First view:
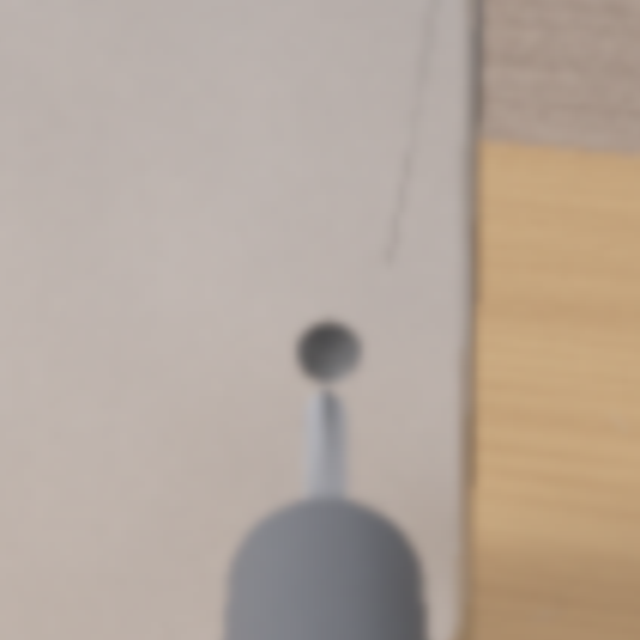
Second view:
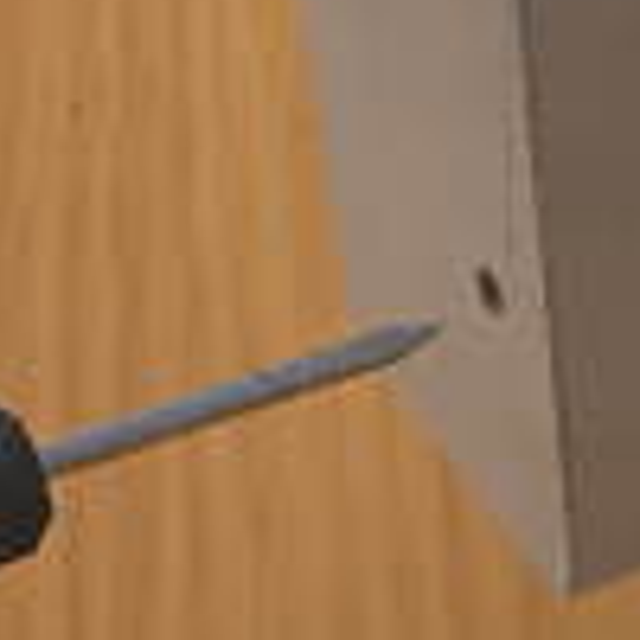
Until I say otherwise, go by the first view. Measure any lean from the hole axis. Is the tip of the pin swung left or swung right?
It's swung right.
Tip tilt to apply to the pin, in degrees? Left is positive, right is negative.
+2°
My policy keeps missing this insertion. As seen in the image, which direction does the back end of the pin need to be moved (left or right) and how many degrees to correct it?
Right, 2 degrees
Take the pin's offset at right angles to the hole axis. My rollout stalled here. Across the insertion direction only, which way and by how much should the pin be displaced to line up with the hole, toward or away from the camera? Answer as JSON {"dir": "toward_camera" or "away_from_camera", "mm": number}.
{"dir": "toward_camera", "mm": 1}
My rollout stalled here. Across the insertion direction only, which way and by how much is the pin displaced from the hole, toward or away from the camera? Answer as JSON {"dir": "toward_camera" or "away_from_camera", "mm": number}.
{"dir": "away_from_camera", "mm": 1}
